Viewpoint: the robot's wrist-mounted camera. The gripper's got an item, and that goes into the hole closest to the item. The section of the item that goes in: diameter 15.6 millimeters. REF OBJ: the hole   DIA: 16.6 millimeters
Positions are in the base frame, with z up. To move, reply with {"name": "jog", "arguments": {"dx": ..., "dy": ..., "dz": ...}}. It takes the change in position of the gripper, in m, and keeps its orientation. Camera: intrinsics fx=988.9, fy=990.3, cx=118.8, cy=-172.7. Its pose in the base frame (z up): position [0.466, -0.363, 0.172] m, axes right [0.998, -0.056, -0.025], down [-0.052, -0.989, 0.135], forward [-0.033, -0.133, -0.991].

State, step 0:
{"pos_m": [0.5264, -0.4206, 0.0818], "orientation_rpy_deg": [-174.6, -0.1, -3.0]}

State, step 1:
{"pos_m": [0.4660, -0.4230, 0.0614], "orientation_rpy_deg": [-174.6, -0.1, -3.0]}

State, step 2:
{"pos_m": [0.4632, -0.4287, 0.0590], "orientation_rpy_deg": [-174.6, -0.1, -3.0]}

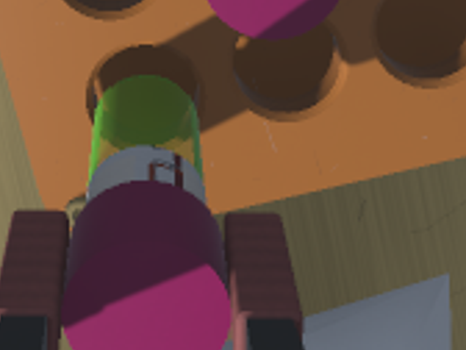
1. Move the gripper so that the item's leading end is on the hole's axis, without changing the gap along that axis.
{"name": "jog", "arguments": {"dx": 0.0000, "dy": 0.0018, "dz": 0.0000}}

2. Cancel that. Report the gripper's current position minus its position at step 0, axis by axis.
[-0.0632, -0.0081, -0.0228]

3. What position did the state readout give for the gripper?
[0.4632, -0.4287, 0.0590]
